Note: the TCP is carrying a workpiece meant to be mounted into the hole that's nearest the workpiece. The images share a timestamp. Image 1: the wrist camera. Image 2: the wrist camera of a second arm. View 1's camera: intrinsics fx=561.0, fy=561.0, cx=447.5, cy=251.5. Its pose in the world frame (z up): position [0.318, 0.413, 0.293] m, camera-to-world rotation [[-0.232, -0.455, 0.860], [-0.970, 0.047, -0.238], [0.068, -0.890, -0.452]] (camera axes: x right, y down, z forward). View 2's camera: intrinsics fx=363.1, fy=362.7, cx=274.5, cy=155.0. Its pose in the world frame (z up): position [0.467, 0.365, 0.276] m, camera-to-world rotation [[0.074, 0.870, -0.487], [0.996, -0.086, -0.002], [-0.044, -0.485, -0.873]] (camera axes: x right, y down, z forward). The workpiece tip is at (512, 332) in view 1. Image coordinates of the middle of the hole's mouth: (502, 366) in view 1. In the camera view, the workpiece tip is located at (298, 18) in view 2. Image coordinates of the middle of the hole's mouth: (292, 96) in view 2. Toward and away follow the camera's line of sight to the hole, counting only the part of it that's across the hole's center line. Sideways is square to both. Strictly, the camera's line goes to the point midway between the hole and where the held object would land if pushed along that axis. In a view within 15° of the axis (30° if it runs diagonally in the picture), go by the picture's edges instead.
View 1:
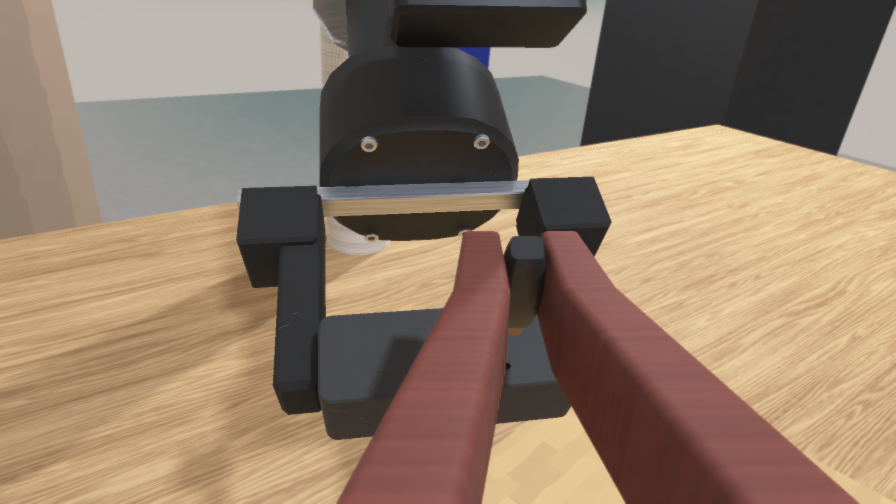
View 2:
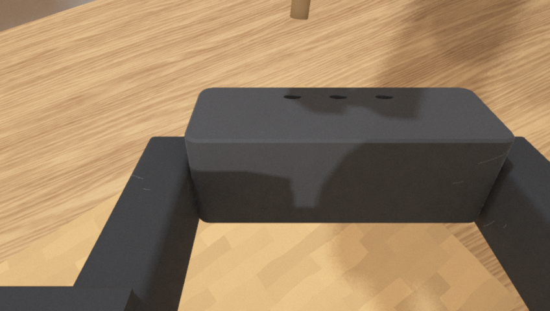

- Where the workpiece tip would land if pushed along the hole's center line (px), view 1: (499, 369)
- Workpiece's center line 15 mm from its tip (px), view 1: (519, 290)
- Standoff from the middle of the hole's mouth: 17.1 mm
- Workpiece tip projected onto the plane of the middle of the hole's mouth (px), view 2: (295, 95)

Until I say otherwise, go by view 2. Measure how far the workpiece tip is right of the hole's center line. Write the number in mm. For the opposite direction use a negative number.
0.8

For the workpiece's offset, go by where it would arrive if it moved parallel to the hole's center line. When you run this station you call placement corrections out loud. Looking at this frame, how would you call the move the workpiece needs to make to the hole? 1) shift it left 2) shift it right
1

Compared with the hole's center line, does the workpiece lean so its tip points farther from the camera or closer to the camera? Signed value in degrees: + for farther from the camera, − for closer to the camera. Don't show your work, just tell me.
2
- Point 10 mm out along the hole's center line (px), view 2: (293, 54)

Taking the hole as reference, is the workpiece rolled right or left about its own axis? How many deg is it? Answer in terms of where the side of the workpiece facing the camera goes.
8° left
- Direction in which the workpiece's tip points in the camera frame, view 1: [0.00, 0.64, 0.77]

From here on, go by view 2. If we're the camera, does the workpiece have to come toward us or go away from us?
toward us

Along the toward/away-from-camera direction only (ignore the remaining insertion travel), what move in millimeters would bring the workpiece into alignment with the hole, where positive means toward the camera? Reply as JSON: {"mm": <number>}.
{"mm": 0.9}
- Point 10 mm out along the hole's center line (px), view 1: (509, 345)
